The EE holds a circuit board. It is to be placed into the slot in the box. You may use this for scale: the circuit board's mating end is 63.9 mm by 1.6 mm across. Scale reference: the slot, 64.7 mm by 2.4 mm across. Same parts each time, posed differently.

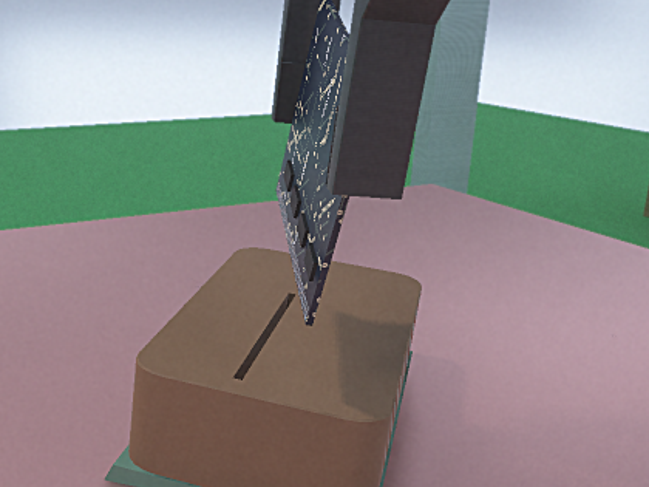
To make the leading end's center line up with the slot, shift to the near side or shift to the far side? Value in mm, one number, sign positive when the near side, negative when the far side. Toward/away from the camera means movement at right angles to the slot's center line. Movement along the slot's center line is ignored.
-0.6

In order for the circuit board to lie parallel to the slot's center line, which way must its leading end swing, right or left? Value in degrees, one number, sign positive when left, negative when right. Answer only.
-5

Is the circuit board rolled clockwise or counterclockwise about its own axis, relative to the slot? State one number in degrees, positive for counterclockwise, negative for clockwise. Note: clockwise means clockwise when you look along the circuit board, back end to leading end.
+21

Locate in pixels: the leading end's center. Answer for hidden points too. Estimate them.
x=291, y=251

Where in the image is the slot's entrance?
x=268, y=331

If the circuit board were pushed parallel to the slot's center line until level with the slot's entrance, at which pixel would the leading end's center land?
x=280, y=333

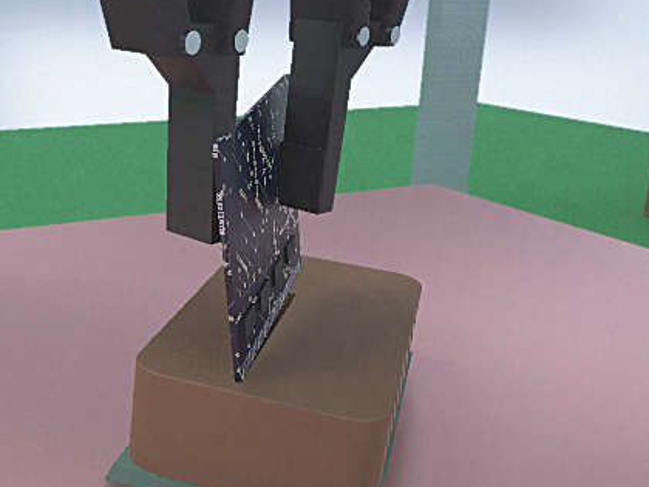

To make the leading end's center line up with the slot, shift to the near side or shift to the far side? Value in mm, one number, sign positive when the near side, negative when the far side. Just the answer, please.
-3.3

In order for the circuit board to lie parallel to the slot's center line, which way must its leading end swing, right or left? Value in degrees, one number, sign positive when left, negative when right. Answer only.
+11

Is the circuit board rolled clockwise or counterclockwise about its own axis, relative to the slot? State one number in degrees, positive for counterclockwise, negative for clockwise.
-1

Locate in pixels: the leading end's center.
x=271, y=319

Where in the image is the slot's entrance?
x=268, y=331

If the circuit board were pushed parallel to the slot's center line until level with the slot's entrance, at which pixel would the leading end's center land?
x=269, y=336

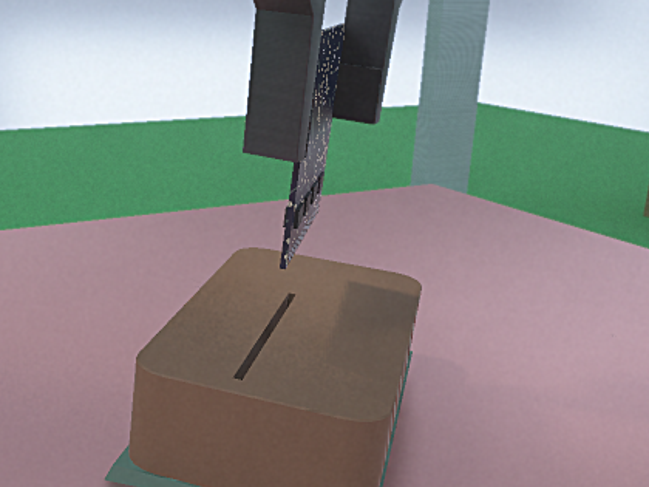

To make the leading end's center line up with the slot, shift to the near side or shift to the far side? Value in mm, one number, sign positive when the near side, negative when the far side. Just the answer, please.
+23.2

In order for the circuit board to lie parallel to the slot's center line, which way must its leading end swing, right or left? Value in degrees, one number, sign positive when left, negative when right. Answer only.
0

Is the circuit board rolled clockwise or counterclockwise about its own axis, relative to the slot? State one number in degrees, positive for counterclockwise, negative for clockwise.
+3

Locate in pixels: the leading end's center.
x=301, y=237

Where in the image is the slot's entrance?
x=268, y=331

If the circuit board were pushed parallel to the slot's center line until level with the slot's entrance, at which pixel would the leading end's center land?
x=291, y=303

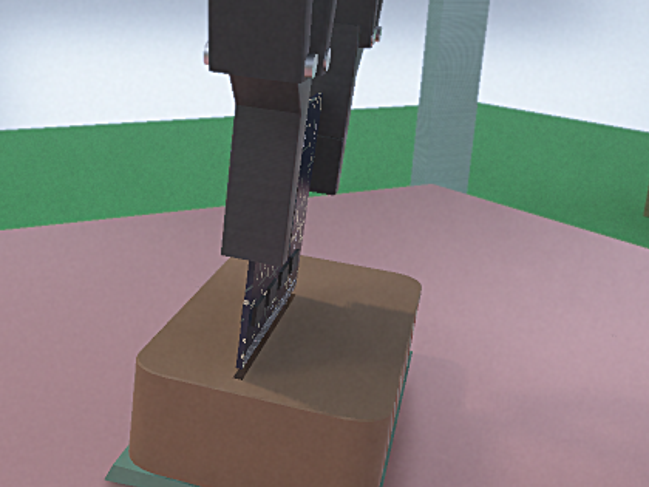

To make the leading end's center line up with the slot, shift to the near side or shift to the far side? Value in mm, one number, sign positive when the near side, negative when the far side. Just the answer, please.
0.0

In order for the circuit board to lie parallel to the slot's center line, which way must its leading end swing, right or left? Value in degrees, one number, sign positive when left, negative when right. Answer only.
0

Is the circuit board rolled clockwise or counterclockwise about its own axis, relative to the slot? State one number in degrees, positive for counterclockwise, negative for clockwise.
0

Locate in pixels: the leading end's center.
x=269, y=323

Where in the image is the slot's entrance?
x=268, y=331

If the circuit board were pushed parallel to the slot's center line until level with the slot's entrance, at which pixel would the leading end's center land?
x=268, y=331

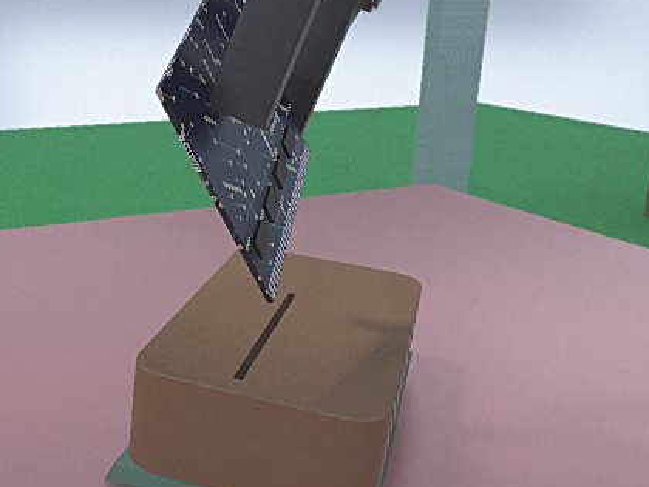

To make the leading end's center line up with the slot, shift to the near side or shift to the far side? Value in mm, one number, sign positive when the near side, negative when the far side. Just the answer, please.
-2.3

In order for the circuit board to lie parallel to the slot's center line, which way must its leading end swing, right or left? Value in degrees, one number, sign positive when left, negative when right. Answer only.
+28

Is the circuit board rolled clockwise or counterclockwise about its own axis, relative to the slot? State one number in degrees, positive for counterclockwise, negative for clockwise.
0

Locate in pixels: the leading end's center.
x=291, y=220

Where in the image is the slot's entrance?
x=268, y=331

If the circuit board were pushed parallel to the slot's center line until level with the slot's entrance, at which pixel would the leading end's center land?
x=275, y=335

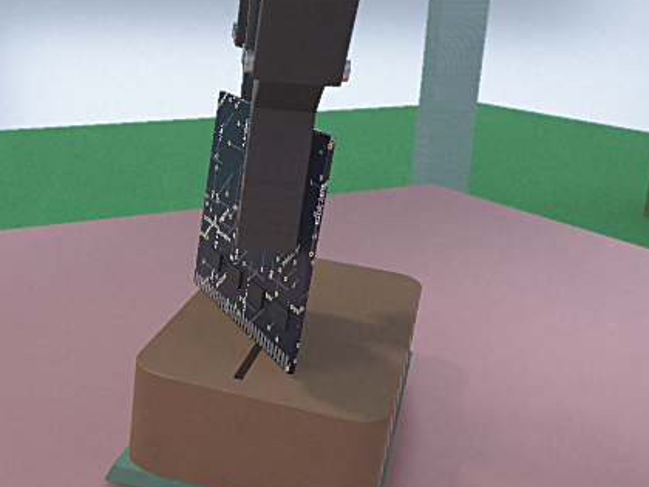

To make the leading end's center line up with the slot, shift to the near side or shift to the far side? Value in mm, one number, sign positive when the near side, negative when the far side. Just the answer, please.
+1.8

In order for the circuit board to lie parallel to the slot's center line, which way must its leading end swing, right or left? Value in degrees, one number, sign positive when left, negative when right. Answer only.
-2

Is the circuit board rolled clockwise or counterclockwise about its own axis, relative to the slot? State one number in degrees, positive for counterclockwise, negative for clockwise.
+39

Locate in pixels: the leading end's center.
x=238, y=323

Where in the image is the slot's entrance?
x=268, y=331

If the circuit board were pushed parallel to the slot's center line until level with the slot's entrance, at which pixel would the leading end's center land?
x=237, y=324

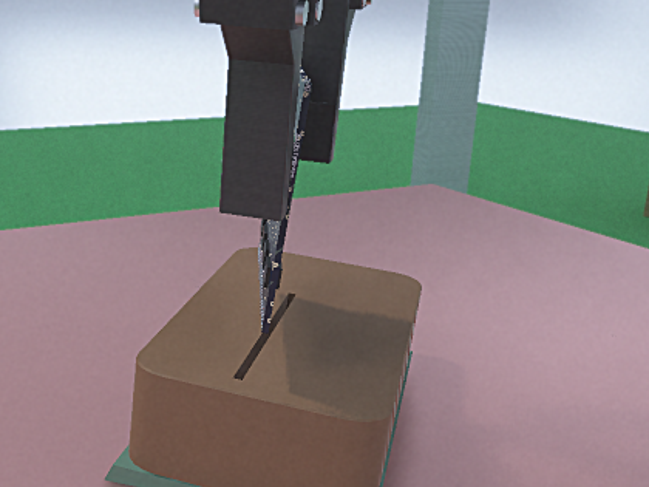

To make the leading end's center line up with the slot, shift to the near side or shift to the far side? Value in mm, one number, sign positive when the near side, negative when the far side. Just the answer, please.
+0.9

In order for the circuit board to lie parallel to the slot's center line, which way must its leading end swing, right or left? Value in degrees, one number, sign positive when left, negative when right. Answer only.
-2

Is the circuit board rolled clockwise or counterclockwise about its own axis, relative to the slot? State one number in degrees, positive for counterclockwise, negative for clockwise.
+14

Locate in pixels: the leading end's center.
x=262, y=287

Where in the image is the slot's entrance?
x=268, y=331

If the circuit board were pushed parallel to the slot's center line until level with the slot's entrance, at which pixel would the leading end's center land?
x=257, y=328

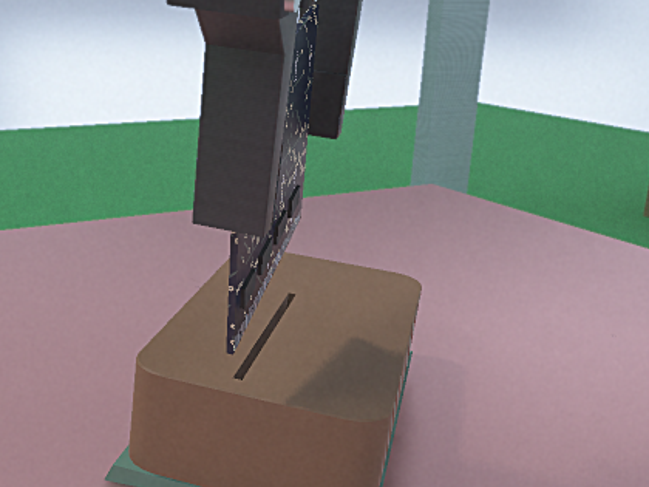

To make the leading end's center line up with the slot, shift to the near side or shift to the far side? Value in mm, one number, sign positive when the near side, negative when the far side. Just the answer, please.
-18.3

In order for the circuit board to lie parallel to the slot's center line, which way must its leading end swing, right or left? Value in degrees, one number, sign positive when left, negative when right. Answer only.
+3

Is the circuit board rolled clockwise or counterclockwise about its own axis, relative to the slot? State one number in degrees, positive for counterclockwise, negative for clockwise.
0

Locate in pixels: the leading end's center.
x=267, y=278

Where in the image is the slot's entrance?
x=268, y=331

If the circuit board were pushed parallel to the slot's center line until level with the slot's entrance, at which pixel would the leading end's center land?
x=257, y=358
